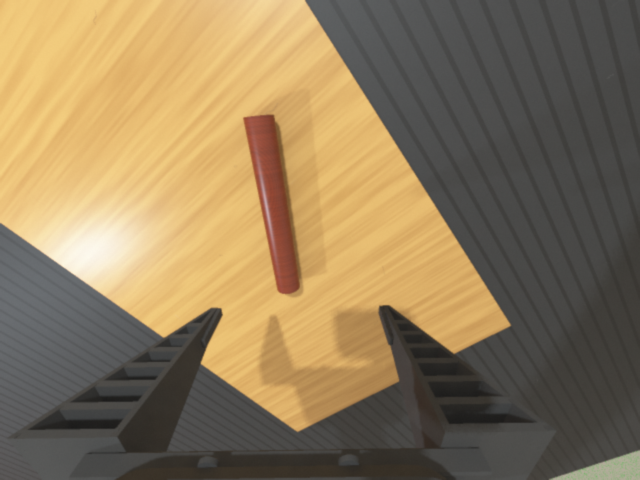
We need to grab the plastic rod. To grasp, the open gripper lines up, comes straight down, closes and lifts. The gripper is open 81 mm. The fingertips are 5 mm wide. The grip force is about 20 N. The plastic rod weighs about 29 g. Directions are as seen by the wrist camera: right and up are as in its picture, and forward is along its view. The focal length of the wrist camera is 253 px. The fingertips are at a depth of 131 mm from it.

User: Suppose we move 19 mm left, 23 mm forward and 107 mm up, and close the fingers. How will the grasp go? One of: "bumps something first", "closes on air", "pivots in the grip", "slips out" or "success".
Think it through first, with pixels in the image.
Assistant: Open fingertips: (205, 125) and (338, 123)
Their height above the table: 6 mm
Way in: clear.
The fingers overlap it by 12 mm from their tips.
Width at the pads: 17 mm
Once gripped, the pads press on it head-on.
Weight: about 29 g
Center of mass: (275, 214), 56 mm horizontally from the middle of where it's gripped
The pads can hold that.
Answer: success
